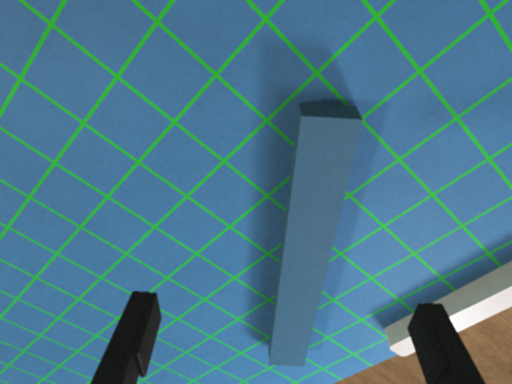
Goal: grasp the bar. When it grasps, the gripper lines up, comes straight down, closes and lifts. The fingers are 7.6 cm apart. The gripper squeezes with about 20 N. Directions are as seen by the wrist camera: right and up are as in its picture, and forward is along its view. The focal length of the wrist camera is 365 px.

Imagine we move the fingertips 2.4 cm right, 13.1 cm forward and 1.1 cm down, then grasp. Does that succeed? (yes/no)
yes

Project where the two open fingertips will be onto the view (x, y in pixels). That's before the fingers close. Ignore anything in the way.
(247, 260) and (363, 264)
